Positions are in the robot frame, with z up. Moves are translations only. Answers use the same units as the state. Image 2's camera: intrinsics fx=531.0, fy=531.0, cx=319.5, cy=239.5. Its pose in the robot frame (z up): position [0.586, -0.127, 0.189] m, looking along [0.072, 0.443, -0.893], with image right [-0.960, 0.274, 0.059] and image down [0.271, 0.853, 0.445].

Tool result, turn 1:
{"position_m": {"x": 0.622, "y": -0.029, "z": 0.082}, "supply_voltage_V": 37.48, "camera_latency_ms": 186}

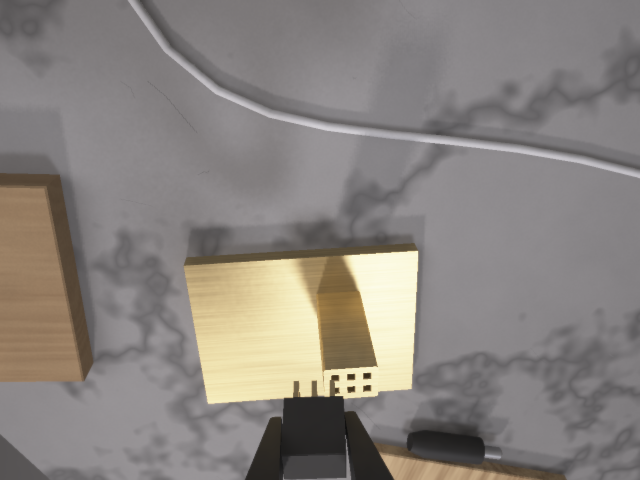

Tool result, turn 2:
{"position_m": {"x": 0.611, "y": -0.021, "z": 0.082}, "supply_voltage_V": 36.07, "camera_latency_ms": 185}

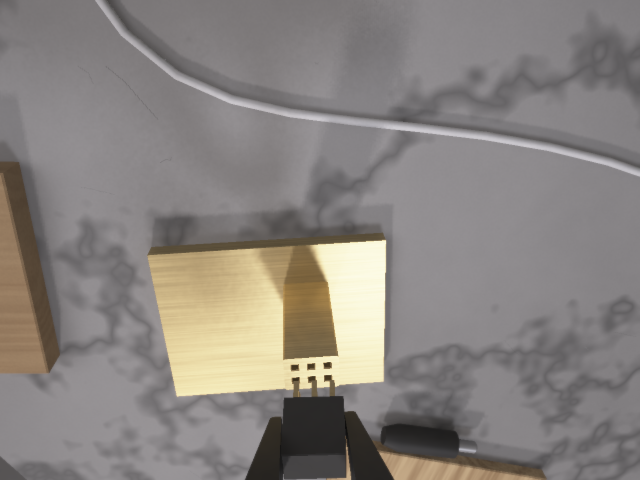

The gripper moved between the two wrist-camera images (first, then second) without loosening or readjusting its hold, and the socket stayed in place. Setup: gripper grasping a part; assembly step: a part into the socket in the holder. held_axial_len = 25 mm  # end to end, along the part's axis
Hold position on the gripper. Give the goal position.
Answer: {"x": 0.611, "y": -0.021, "z": 0.082}
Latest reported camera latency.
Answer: 185 ms
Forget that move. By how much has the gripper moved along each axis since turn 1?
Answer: {"x": -0.011, "y": 0.008, "z": 0.000}
